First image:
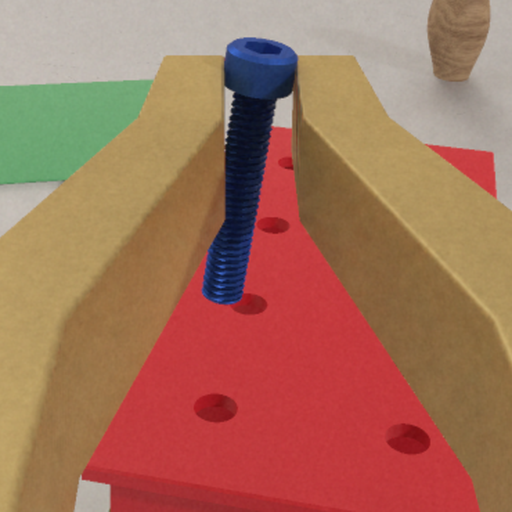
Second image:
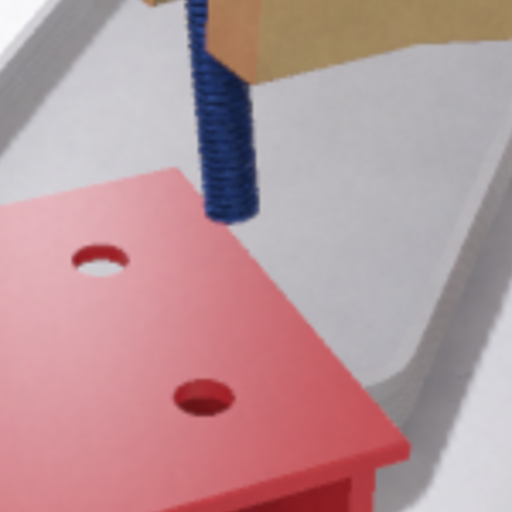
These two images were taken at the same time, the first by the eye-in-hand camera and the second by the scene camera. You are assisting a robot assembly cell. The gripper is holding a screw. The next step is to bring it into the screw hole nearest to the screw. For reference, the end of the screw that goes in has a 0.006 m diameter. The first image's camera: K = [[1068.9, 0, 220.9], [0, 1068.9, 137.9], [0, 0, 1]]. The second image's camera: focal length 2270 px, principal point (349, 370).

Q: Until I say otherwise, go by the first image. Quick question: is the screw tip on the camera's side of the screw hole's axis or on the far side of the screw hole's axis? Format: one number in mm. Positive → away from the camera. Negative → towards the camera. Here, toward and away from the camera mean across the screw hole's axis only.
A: -3.3
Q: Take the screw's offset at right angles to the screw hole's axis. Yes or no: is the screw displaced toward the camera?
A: Yes
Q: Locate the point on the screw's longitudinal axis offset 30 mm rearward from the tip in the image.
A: (255, 97)
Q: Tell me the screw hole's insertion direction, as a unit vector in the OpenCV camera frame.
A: [-0.04, 0.91, 0.42]
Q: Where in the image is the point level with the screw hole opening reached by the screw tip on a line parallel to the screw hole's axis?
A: (215, 422)
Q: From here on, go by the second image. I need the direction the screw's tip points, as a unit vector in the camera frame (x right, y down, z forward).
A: [0.04, 0.84, 0.55]
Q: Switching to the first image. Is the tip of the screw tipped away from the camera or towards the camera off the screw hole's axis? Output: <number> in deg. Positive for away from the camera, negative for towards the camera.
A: -2
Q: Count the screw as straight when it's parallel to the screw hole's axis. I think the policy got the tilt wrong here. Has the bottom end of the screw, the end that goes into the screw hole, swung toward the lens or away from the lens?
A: toward
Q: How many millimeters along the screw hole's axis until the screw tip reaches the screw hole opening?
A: 22.7 mm
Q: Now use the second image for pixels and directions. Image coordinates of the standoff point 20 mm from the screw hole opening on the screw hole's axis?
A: (206, 243)
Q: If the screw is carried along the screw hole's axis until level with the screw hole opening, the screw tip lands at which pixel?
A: (228, 387)
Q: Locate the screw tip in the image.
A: (232, 211)
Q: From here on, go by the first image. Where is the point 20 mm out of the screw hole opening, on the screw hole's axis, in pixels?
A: (220, 297)
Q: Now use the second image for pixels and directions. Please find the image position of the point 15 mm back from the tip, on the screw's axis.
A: (221, 79)
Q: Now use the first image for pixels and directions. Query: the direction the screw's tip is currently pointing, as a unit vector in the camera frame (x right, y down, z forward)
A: [-0.14, 0.91, 0.38]
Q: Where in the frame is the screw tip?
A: (221, 294)
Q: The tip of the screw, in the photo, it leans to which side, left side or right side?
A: left
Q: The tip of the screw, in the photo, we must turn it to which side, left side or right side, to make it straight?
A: right
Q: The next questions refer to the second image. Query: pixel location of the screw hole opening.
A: (203, 397)
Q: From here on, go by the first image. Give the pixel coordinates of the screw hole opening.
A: (215, 407)
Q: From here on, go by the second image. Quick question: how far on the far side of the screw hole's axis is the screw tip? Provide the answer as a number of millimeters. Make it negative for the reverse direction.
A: 2.0
